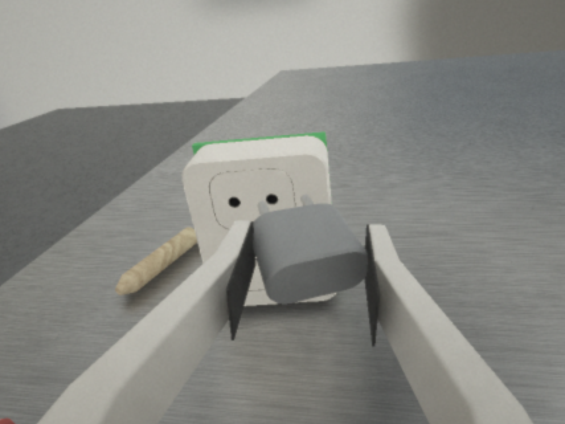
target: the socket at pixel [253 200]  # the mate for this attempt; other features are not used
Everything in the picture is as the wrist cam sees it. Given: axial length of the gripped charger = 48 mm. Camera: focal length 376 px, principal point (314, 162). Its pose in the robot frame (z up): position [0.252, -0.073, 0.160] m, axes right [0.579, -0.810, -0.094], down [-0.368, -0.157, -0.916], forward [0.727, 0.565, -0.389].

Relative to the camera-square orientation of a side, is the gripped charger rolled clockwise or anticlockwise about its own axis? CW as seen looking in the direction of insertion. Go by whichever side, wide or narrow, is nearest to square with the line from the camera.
Clockwise
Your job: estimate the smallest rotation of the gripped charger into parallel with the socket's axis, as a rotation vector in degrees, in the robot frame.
[-3, 4, -19]
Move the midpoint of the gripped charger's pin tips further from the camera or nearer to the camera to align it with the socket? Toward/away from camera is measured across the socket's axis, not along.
Further
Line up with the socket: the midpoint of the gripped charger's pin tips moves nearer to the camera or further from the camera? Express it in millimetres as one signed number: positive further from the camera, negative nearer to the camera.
16
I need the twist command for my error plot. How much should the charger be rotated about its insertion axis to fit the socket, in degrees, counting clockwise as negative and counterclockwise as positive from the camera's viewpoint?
6.0°
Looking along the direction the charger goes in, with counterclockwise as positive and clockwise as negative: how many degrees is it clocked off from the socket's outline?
-6.0°
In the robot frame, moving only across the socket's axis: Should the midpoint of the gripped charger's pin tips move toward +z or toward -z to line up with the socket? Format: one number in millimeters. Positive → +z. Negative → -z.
-10
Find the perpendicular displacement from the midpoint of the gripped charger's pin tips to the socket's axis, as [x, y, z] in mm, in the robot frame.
[-10.7, 15.3, -10.3]
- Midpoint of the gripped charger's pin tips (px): (283, 201)
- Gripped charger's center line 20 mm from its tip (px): (296, 227)
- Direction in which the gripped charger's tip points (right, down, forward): [-0.32, -0.42, 0.85]
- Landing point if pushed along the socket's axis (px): (287, 179)
